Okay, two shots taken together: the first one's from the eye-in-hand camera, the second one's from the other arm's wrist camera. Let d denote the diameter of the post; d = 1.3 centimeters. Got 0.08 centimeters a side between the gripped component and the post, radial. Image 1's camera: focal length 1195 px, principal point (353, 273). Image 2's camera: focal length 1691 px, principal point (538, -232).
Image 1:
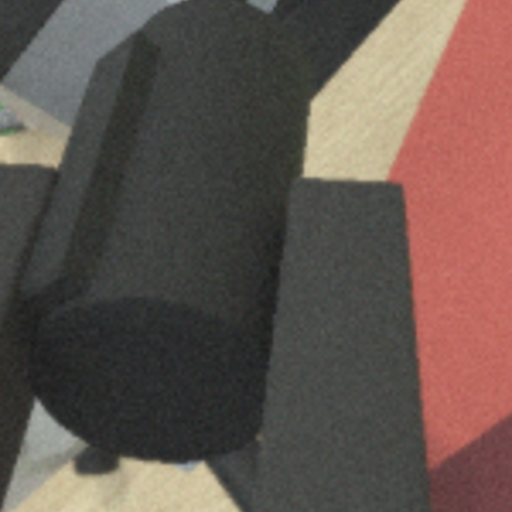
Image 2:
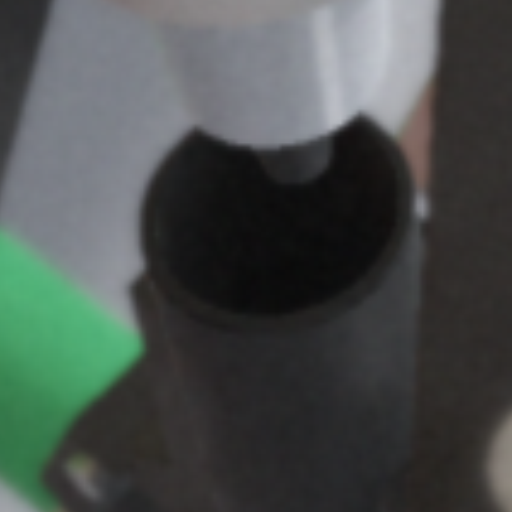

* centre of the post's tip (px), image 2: (295, 154)
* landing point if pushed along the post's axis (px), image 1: (228, 38)
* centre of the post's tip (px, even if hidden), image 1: (207, 33)
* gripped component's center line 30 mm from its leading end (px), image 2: (321, 435)
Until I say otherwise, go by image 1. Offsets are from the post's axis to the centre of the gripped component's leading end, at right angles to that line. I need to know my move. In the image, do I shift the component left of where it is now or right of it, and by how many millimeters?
Left of it, 2 mm
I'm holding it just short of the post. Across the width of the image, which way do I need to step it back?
To the left.
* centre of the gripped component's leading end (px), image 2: (277, 204)
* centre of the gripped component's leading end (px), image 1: (220, 77)
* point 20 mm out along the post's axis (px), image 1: (175, 166)
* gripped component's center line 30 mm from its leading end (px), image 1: (168, 316)
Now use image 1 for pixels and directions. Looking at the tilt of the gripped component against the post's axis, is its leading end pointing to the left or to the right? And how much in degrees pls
0.0°
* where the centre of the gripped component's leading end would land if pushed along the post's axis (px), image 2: (265, 141)
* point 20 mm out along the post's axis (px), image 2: (326, 331)
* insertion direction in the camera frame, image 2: [0.00, -0.73, -0.68]
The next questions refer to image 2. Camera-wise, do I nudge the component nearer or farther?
nearer
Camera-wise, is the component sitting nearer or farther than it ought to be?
farther
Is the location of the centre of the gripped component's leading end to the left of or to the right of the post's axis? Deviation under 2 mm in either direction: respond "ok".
ok
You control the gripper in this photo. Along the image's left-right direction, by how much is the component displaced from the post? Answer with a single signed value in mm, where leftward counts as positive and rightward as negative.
+2 mm
